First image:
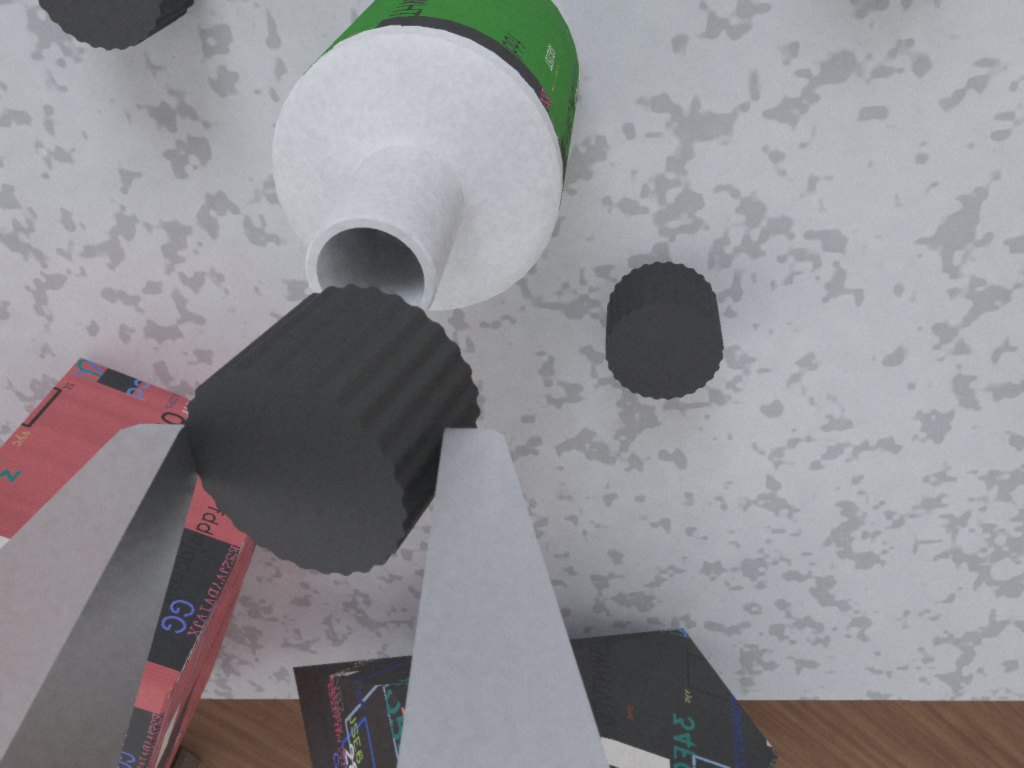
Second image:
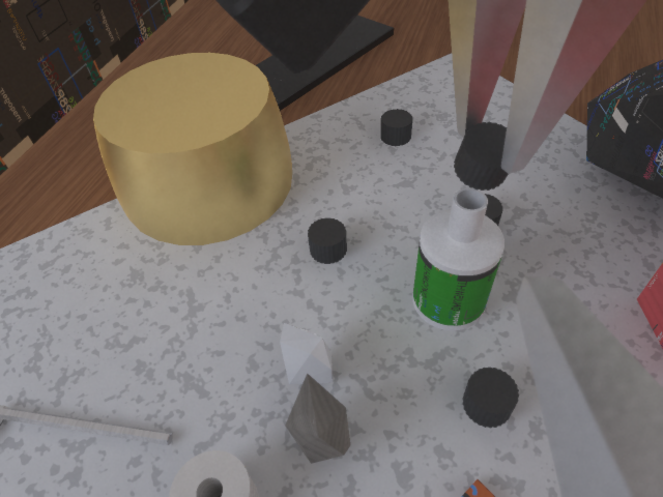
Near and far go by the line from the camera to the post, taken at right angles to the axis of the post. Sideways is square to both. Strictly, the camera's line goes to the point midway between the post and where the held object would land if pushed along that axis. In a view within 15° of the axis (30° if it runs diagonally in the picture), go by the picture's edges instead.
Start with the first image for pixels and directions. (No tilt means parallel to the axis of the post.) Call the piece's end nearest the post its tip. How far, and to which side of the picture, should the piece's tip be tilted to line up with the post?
14° to the left
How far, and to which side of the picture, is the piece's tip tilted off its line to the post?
14° to the right
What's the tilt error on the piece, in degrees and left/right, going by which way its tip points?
14° right
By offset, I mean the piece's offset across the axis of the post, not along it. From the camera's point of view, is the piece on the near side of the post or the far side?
The far side.
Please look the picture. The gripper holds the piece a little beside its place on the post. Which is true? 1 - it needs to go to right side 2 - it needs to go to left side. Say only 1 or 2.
2
